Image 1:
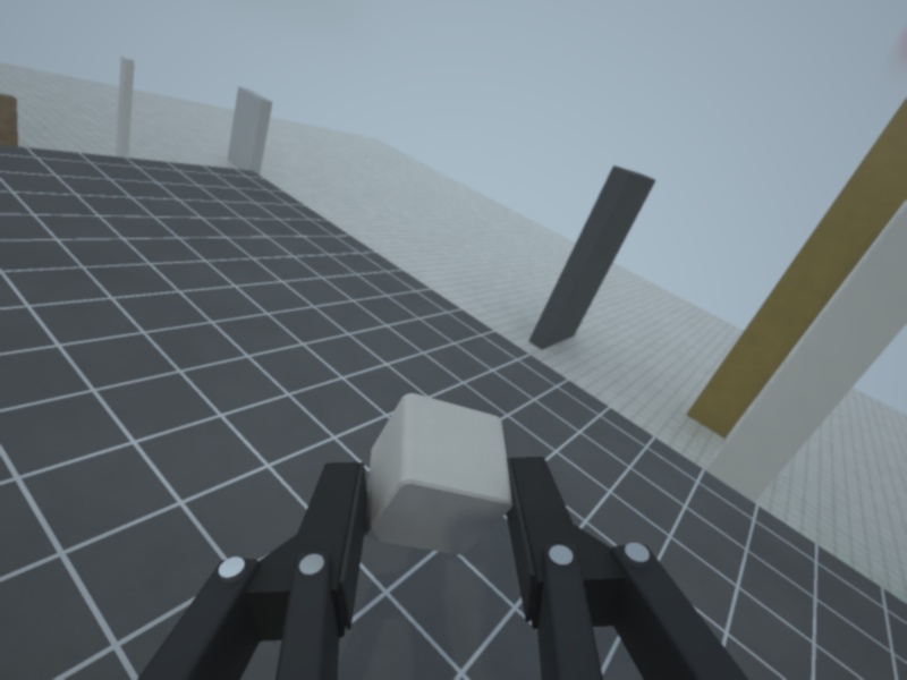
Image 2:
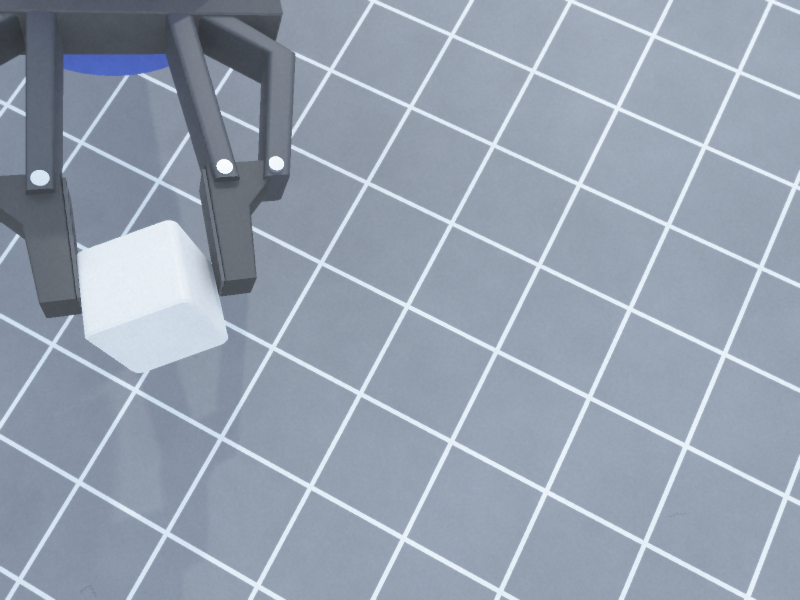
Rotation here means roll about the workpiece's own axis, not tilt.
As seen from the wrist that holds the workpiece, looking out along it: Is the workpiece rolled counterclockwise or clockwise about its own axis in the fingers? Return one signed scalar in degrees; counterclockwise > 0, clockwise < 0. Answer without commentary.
-24
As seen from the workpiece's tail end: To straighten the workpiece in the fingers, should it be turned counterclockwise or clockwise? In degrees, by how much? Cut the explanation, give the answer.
24° counterclockwise
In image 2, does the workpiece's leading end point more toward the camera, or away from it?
Toward
